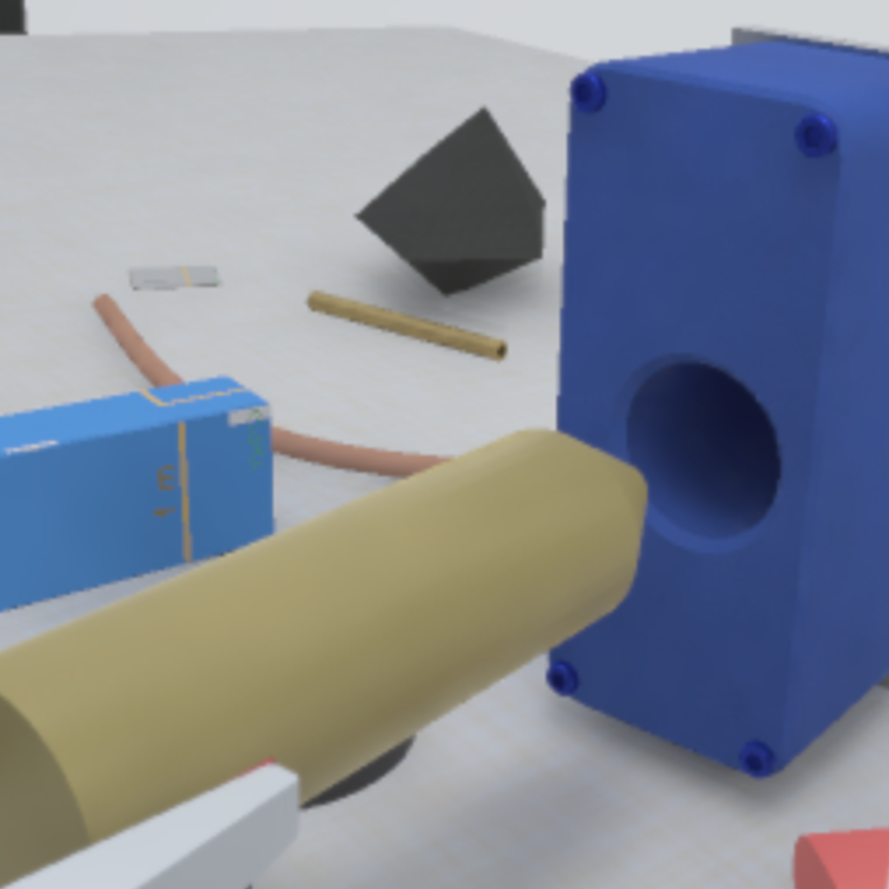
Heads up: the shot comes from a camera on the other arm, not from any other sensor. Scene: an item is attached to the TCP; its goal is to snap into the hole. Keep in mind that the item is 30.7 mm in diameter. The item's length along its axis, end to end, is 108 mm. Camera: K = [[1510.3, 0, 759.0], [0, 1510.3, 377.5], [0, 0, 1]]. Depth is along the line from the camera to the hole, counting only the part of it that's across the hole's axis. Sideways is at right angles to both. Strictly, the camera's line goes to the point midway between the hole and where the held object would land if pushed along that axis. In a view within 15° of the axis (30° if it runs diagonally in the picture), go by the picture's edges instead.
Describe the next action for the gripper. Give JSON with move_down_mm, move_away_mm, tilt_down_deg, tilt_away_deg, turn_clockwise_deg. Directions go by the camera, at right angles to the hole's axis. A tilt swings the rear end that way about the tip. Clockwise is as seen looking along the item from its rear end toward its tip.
{"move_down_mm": 0.2, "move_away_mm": 0.1, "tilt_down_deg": 0, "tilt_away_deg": 0, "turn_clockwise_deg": 0}

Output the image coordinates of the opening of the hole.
(694, 454)

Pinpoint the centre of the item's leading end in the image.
(626, 488)

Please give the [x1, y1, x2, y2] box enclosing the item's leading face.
[605, 463, 648, 513]

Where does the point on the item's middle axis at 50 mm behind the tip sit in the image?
(405, 603)

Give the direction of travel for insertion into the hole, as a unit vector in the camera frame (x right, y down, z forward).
[0.52, -0.24, 0.82]

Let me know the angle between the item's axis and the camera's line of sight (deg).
41°

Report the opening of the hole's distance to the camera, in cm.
25.9 cm

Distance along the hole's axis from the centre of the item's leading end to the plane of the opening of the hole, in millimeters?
19.7 mm

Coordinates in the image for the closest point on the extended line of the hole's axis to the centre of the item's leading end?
(626, 490)

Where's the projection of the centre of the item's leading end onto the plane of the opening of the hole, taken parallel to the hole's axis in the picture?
(694, 453)

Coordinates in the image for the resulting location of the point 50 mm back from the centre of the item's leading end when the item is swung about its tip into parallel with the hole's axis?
(405, 603)
